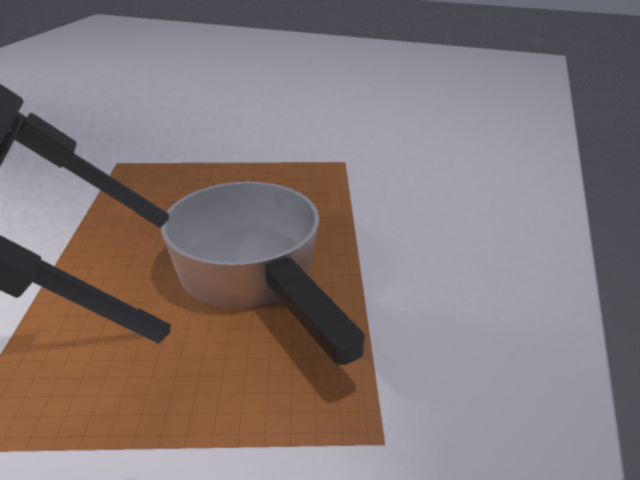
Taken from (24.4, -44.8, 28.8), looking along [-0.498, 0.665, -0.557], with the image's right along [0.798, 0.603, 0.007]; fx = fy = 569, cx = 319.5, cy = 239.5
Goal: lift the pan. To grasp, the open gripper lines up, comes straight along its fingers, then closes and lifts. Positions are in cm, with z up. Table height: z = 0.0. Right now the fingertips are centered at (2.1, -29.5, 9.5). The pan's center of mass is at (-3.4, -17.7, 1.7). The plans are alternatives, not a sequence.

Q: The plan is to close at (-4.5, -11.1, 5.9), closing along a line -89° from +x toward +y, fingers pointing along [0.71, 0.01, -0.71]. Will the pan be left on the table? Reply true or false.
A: true

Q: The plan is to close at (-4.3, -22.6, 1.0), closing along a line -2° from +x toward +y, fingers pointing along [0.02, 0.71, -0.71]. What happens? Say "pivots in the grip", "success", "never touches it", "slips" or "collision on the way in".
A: slips
